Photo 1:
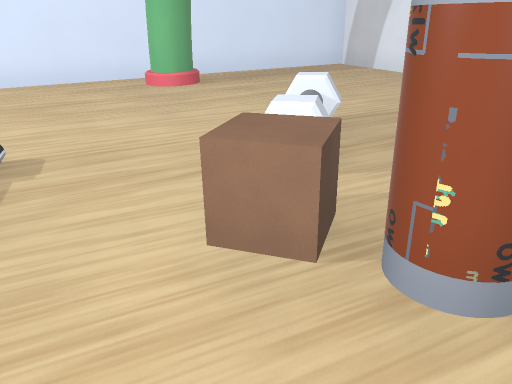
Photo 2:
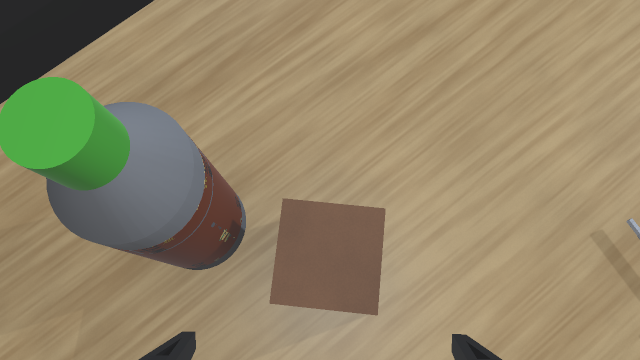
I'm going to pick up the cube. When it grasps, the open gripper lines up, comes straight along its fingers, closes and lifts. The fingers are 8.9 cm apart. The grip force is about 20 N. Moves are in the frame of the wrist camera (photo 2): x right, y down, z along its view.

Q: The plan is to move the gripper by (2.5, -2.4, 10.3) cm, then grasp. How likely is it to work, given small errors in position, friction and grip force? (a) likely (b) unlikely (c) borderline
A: b
